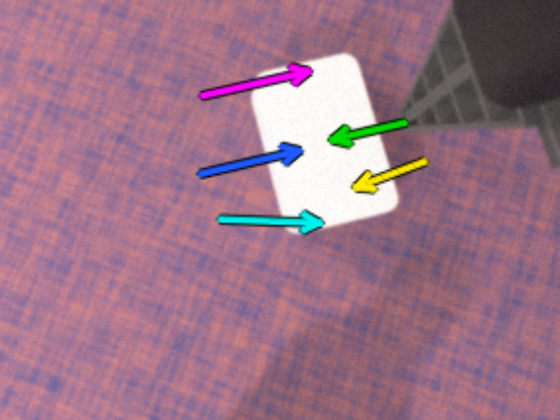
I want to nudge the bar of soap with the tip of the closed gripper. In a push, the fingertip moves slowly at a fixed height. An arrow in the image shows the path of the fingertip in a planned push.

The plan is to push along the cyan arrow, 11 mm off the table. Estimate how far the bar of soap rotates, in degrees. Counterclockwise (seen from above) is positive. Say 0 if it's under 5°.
19
